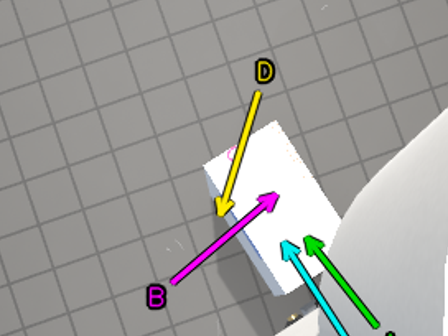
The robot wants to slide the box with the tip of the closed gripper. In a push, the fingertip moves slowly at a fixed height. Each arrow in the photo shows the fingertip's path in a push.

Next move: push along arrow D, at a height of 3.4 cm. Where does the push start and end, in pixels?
From (258, 93) to (220, 213)

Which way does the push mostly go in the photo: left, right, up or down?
down

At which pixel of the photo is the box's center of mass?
(275, 218)

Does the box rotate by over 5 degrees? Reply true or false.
true
